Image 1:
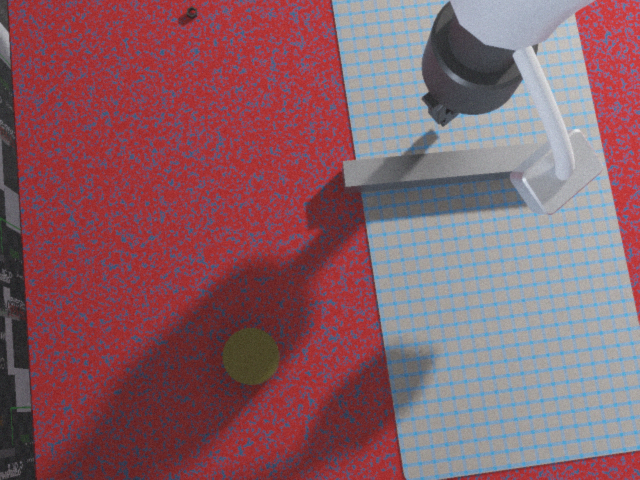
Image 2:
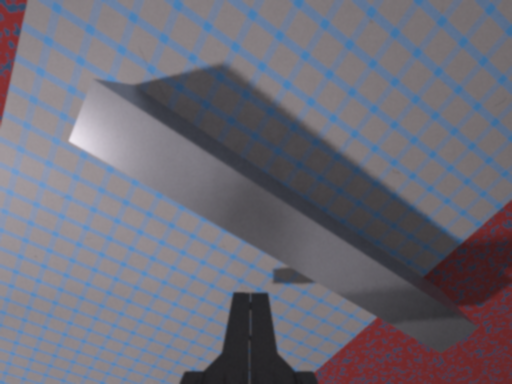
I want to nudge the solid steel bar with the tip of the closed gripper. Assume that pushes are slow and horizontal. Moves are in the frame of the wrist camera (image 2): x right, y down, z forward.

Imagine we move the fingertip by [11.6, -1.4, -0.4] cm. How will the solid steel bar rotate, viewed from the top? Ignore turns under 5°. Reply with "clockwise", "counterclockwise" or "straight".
counterclockwise

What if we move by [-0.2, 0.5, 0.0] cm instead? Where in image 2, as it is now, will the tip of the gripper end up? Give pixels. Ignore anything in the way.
[247, 309]
